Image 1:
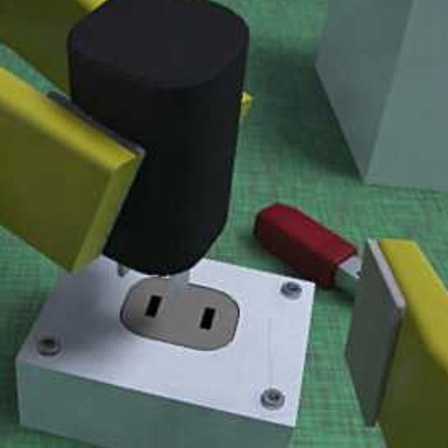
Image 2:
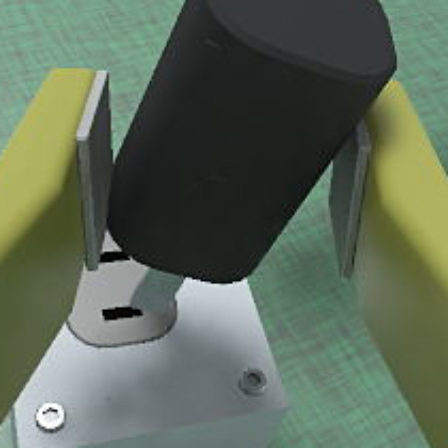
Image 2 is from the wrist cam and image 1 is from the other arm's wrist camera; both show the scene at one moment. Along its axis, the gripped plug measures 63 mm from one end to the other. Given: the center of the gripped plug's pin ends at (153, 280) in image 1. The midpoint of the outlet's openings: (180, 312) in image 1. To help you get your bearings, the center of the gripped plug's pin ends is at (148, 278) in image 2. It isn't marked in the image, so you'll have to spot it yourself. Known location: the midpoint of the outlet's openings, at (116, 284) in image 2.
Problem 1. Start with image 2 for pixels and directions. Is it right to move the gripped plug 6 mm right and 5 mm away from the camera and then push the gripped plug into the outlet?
Not yet. That move goes the wrong way. Swing the gripped plug's top 11° left and 3° towards the camera, pivoting on its tip. Turn it 17° counterclockwise, as seen from its top. Move the gripped plug 6 mm left and 5 mm away from the camera. Then slide it straight in.
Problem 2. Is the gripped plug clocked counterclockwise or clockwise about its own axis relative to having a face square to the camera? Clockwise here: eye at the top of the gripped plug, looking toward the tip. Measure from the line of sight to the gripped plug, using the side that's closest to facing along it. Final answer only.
counterclockwise
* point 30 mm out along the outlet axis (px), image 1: (195, 203)
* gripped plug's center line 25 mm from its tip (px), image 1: (155, 197)
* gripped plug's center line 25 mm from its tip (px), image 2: (198, 189)
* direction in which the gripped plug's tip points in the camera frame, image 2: [-0.38, 0.66, 0.65]
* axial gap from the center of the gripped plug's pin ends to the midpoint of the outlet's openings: 11 mm
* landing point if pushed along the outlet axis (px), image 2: (141, 310)
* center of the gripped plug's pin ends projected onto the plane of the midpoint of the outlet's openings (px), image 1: (149, 316)
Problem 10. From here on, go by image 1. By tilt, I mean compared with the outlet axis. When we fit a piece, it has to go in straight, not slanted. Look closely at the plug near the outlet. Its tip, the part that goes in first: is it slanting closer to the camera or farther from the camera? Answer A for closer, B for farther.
B
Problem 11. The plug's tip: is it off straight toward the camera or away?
Away, by 11°.
